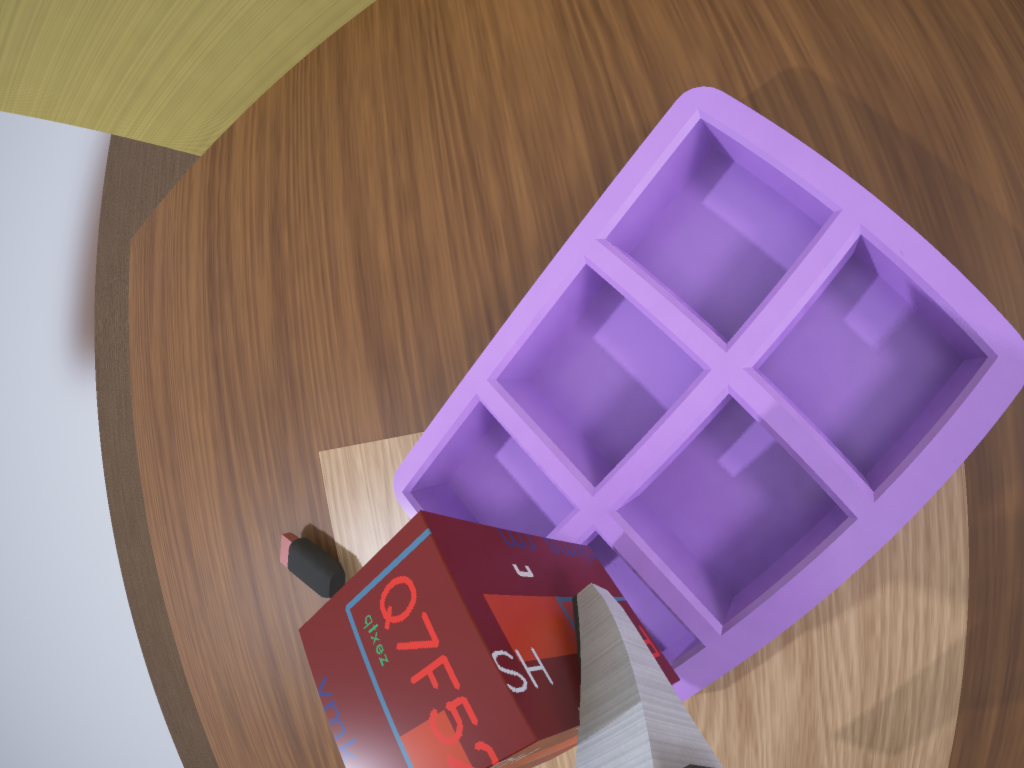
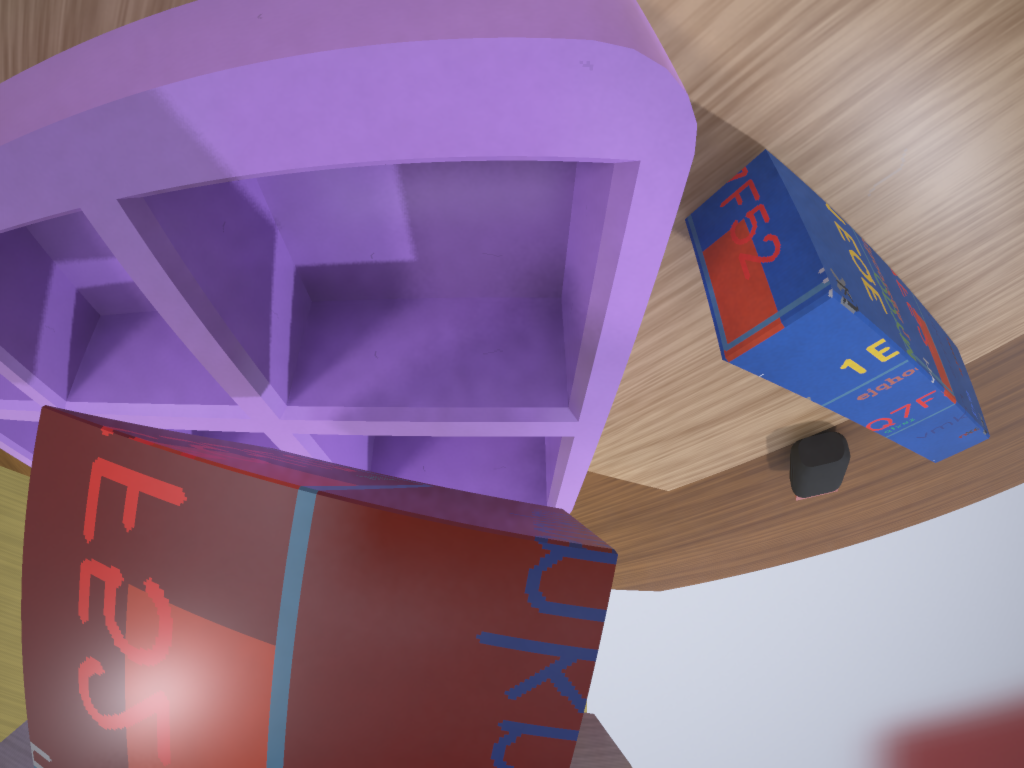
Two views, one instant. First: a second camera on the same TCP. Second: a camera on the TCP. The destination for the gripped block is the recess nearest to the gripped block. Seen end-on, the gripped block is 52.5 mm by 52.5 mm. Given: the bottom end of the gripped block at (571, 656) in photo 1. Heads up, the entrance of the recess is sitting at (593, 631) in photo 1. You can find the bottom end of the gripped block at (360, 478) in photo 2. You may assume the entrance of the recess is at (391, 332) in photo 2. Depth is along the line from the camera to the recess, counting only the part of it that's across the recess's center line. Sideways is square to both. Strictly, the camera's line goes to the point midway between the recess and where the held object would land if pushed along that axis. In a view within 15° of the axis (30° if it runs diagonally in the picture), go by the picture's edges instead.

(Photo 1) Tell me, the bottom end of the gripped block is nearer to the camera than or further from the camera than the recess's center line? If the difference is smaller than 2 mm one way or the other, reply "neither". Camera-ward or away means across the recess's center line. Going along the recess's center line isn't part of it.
neither
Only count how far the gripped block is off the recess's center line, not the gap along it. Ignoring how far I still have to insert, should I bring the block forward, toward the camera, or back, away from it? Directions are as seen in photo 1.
I should bring it back.
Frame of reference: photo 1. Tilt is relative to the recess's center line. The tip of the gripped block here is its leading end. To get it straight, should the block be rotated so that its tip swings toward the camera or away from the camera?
Toward the camera
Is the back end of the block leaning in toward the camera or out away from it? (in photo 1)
toward
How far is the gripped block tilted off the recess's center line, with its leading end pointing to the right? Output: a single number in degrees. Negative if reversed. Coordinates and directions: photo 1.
17.2
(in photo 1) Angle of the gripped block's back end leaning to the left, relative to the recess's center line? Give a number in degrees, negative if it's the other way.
17.2
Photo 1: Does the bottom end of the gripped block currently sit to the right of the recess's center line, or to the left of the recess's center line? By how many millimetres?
Right, 0.7 mm
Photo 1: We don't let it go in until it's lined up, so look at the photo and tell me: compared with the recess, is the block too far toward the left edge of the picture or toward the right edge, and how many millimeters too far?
Toward the right edge, 0.7 mm
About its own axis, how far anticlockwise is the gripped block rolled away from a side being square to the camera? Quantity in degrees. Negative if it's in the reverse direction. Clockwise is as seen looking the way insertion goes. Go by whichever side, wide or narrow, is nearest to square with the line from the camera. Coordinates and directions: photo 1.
23.1
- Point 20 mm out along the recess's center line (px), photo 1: (569, 656)
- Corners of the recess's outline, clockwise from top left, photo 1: (502, 614), (593, 531), (697, 645), (591, 715)
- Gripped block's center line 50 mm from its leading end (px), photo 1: (471, 671)
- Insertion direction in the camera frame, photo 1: [0.52, -0.01, 0.86]
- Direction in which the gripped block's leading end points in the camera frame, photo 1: [0.58, 0.34, 0.74]
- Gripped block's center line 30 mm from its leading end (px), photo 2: (325, 703)
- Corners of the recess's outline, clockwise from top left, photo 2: (135, 208), (617, 175), (568, 417), (285, 415)
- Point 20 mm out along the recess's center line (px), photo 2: (373, 469)
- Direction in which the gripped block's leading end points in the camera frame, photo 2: [0.18, -0.97, 0.17]
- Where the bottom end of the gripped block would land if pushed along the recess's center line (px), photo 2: (380, 330)
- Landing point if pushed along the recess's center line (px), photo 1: (597, 630)
